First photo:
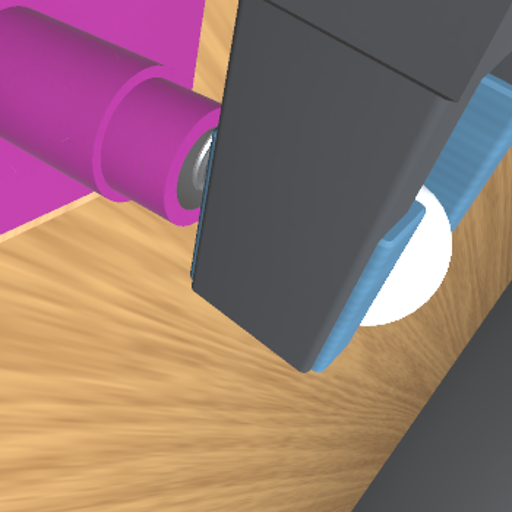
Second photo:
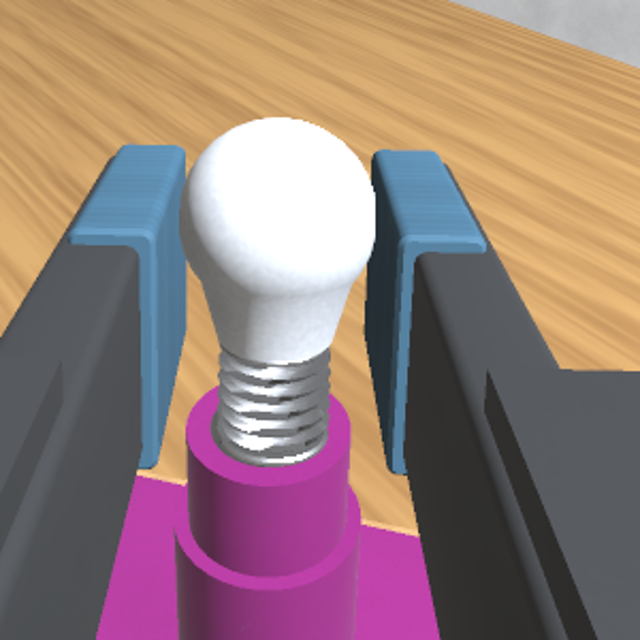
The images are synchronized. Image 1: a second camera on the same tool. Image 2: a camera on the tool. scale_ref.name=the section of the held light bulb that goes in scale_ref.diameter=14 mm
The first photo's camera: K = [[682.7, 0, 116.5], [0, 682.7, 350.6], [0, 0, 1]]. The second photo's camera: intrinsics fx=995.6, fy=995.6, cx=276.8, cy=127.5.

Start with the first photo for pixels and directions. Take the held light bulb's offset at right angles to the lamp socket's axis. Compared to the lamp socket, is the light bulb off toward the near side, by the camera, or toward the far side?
Toward the near side, 4.6 mm.

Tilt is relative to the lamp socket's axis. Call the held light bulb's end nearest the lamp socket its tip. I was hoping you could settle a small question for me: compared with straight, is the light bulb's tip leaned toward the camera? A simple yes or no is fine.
Yes

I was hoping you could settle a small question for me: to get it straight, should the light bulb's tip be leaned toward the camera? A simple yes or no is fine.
No

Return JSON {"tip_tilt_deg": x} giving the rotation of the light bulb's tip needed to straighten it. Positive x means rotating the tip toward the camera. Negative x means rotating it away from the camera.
{"tip_tilt_deg": -6}

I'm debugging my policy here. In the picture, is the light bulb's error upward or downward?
Upward

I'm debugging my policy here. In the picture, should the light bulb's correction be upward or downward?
Downward

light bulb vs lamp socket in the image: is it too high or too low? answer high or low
high

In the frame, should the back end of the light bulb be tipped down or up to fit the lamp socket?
up

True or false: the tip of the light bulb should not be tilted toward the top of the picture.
True

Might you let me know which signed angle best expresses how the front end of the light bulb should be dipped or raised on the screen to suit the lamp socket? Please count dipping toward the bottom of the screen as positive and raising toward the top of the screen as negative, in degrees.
+7°
